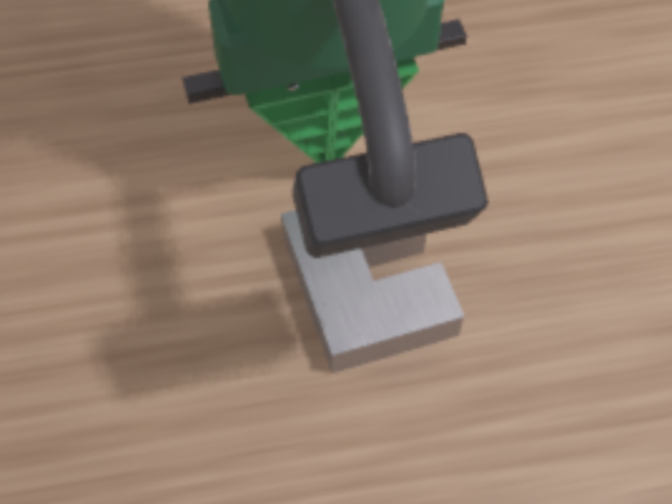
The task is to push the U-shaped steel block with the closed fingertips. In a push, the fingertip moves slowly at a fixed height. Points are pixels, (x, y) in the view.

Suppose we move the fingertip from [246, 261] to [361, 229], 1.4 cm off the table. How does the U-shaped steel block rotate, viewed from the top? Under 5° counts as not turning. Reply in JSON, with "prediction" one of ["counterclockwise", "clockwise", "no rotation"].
{"prediction": "clockwise"}
